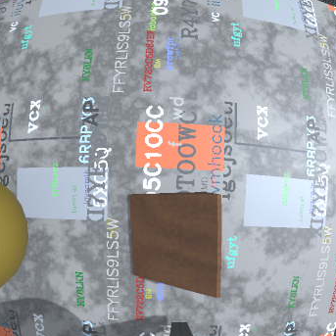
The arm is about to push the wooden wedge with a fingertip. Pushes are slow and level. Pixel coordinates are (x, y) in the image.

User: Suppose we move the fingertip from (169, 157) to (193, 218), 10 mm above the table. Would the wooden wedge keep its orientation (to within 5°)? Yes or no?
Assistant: No
